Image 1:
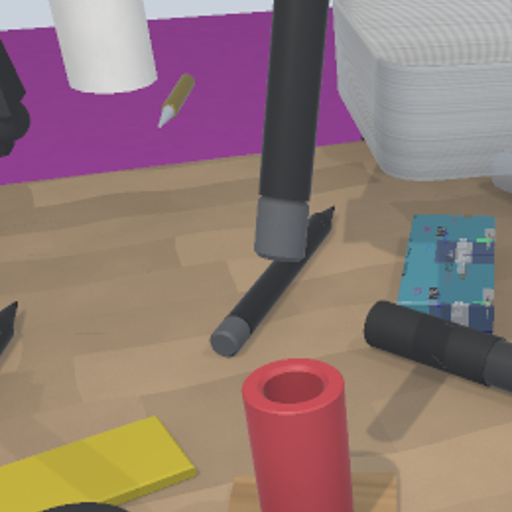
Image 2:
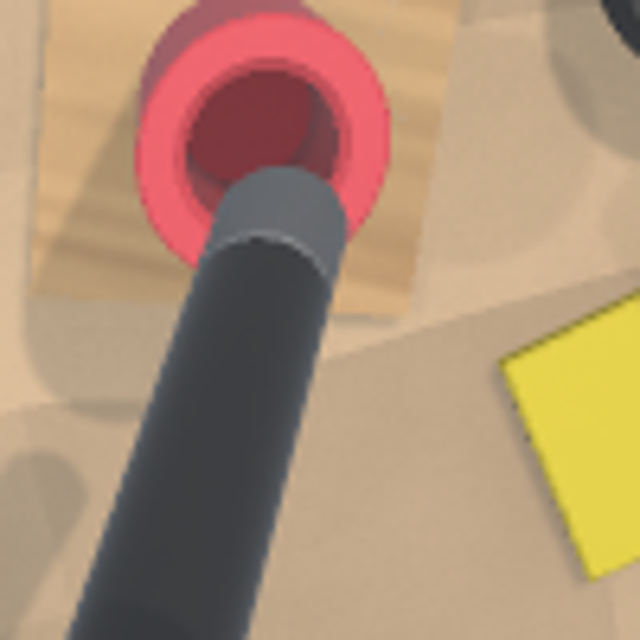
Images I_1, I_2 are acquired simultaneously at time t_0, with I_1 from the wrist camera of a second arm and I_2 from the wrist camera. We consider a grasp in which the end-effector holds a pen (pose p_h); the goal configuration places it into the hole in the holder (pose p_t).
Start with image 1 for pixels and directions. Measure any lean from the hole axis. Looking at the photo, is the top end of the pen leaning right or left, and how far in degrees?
Right, 12°
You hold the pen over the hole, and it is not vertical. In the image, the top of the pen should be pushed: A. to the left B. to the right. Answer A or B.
A
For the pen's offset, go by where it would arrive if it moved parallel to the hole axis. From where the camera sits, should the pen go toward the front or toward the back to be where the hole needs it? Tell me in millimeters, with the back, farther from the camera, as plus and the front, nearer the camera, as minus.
-1.4 mm
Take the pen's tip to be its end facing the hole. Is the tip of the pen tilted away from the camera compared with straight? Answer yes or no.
no
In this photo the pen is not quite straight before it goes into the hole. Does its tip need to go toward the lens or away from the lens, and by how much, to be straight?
Away from the lens, 17°
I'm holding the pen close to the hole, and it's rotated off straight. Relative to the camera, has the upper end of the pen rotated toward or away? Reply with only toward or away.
away
